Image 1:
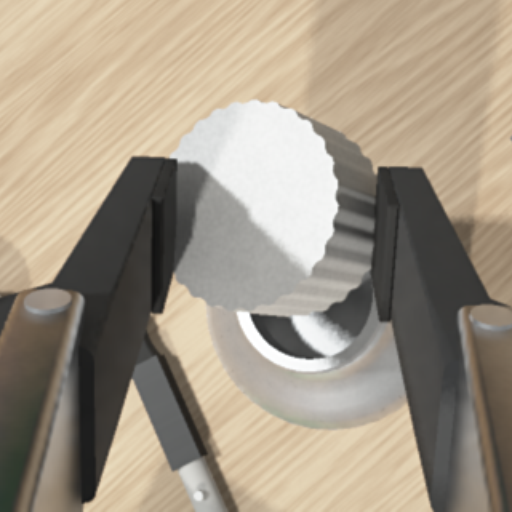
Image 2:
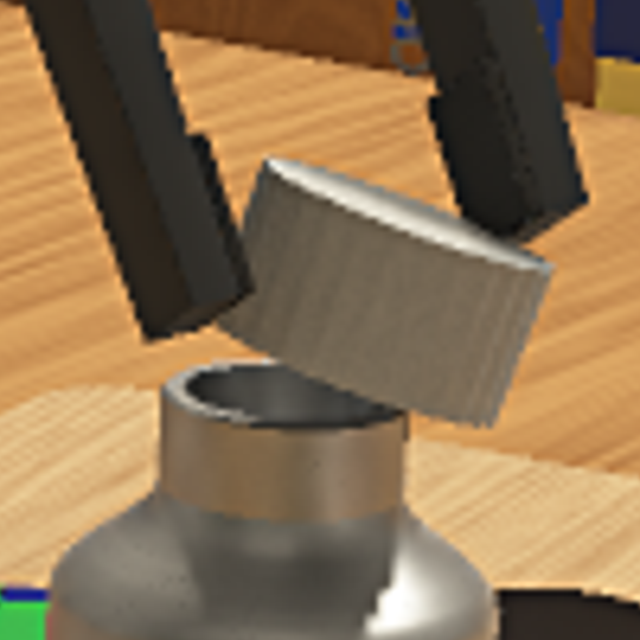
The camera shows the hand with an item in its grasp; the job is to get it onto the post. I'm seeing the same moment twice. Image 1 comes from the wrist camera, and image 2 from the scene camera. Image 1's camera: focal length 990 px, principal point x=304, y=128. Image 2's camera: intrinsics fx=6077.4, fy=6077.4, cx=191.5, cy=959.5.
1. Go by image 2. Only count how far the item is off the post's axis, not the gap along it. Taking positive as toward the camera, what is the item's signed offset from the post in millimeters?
+10.3 mm
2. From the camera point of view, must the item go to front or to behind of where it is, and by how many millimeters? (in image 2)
To behind, 10.3 mm
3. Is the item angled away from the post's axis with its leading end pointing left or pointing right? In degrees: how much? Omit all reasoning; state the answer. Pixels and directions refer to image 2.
Left, 17°
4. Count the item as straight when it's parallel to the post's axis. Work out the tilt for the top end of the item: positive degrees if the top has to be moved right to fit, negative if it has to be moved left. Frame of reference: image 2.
-17°
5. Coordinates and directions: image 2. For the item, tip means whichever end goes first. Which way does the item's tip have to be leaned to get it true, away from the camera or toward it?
Away
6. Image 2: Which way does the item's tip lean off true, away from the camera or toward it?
Toward
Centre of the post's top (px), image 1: x=308, y=293
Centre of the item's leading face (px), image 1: x=296, y=218
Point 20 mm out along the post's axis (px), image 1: x=286, y=288
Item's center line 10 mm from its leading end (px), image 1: x=266, y=209
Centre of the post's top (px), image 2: x=286, y=391
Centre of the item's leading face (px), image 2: x=350, y=369
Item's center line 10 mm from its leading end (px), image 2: x=384, y=279
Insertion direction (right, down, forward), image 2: [-0.05, 0.93, 0.35]
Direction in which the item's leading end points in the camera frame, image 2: [-0.35, 0.91, 0.23]
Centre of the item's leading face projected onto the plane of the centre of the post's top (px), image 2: x=347, y=422
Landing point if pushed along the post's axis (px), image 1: x=302, y=221
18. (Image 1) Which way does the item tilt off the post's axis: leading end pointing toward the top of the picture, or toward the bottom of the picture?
Down
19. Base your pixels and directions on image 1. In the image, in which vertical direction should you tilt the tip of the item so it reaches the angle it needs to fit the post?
Up
